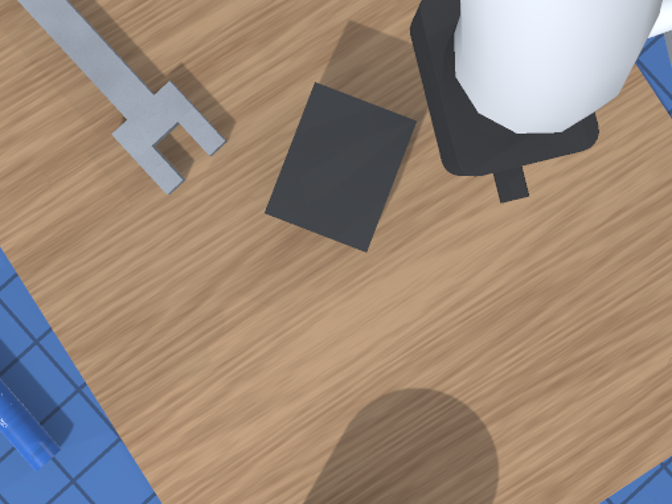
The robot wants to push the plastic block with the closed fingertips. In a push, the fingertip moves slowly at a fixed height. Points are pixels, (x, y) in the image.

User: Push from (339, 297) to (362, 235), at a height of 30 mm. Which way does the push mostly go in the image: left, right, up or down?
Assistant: up

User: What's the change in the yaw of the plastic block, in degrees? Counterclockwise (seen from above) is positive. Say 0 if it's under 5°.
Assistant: 15
